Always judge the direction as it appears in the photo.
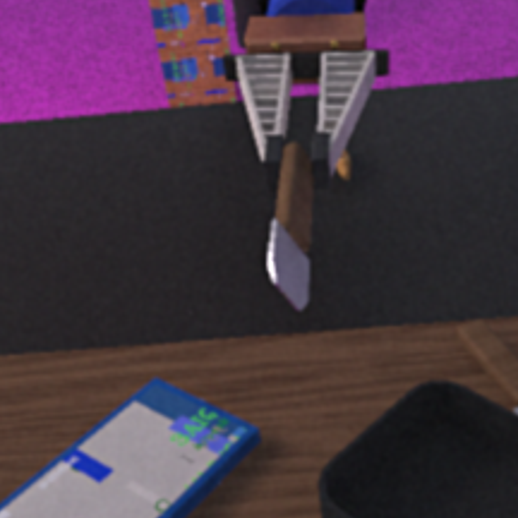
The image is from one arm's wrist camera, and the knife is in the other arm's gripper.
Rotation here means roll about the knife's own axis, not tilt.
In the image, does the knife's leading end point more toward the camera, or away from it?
Toward
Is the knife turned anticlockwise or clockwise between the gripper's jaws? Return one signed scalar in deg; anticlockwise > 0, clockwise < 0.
27
